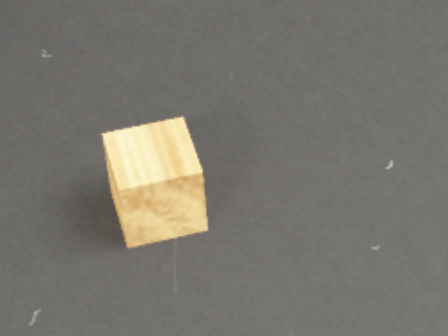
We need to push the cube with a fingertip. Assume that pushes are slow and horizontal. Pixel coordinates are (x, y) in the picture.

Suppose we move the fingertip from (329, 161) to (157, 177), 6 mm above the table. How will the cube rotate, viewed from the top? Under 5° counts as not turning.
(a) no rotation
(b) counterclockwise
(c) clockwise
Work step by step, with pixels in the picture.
In the picture, it goes mostly left.
The center of mass is at (155, 182). Projected to the push's height, it's at (156, 195).
The push's line passes above the center of mass.
Pushing left, above the center of mass, turns it counterclockwise.
Answer: b
